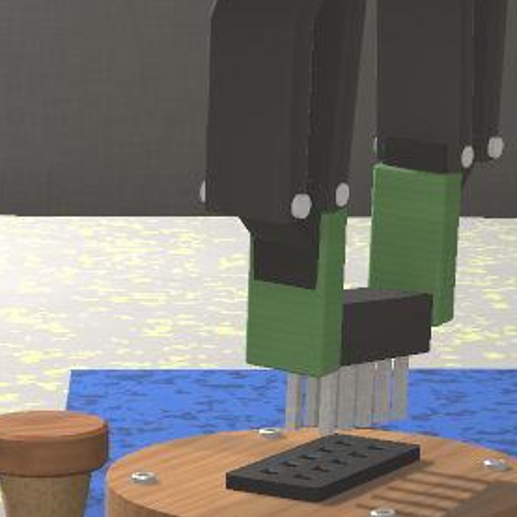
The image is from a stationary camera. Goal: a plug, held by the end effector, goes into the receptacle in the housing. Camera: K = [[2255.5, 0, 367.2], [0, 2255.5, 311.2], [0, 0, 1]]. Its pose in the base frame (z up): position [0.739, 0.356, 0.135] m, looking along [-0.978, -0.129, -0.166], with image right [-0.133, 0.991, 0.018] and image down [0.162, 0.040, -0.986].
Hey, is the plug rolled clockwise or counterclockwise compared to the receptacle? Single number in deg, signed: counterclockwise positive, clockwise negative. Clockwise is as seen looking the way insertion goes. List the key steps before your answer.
Across its lower end, its midline runs from (325, 421) to (368, 426)
Matched to the receptacle, that would run from (325, 421) to (368, 426)
So it's rolled about 0°
=> 0

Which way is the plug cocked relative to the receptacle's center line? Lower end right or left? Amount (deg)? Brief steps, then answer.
Lower end at (346, 424)
20 mm back along its center line: (352, 330)
If it were straight, that would be at (348, 331)
The difference has a component of 3.7 px right
At about 4.72 px/mm, that's 3.7 / 4.72 = 0.8 mm
Its rear end leans asin(0.8 / 20) = 2° that way, so its lower end points left
=> Left, 2°

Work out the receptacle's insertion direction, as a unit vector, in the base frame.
[0.00, 0.00, -1.00]

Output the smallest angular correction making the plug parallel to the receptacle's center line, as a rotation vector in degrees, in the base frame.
[2, 4, 0]

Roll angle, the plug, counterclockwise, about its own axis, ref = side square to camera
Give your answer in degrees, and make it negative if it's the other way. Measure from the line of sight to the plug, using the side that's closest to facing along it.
-29

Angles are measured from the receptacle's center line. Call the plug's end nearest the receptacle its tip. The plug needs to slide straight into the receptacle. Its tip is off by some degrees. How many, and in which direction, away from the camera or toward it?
4 degrees, toward the camera.

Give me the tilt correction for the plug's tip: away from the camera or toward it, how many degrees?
Away from the camera, 4°

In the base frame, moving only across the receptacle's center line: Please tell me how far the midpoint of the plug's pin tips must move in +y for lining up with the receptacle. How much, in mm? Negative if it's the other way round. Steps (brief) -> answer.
Move right ≈ -4.4 mm, along [-0.14, 0.99, 0.00]
Move away from the camera ≈ 3.5 mm, along [-0.99, -0.14, 0.00]
y: -4.4 × 0.99 + 3.5 × -0.14 = -4.8 mm
=> -4.8

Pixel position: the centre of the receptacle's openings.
(325, 459)

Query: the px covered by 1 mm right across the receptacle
4.6

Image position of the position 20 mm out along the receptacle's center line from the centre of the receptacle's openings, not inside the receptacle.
(327, 367)

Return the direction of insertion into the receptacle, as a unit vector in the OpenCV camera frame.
[-0.02, 0.99, 0.17]

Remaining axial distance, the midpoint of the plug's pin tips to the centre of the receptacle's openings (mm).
8.6 mm

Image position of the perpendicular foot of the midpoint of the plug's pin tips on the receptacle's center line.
(326, 420)

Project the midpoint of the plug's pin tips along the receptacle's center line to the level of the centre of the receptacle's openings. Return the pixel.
(346, 463)
